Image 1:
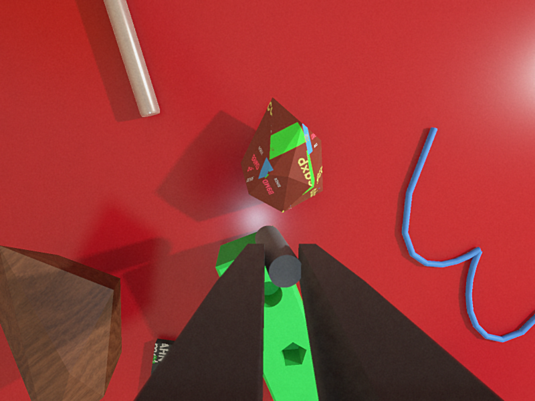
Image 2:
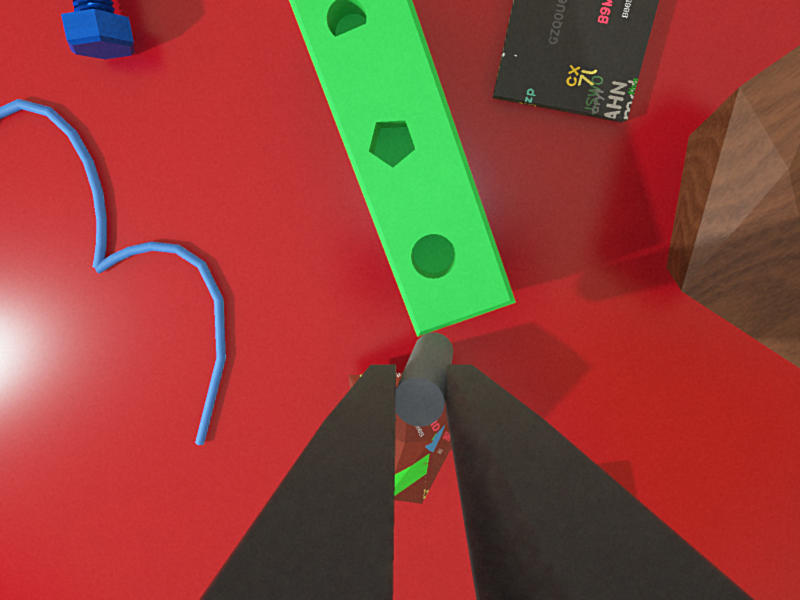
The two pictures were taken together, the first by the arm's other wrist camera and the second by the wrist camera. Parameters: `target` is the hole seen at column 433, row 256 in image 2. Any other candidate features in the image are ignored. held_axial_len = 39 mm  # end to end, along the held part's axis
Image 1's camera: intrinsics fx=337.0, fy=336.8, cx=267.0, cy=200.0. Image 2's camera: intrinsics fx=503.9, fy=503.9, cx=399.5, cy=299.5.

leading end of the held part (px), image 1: [267, 238]
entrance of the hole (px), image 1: [268, 294]
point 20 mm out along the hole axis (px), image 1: [271, 316]
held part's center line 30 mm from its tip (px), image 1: [280, 261]
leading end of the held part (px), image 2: [433, 351]
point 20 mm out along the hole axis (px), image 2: [433, 265]
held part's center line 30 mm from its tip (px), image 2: [422, 387]
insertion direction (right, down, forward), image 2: [0.06, -0.19, 0.98]
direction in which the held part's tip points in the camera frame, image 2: [0.15, -0.20, 0.97]
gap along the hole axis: 2 mm
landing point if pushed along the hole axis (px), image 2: [433, 349]
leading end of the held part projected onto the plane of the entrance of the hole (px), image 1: [267, 236]
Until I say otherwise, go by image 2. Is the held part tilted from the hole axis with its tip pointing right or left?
right
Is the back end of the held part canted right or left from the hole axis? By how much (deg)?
left, 5°
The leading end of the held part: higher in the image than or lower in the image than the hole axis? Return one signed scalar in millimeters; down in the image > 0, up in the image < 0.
28
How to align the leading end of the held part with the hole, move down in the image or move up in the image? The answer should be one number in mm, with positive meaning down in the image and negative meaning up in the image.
-28
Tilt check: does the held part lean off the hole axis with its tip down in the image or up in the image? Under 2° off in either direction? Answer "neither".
neither
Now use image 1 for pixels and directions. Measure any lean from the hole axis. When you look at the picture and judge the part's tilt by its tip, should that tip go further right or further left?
The tip should go further right.
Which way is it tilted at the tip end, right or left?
left
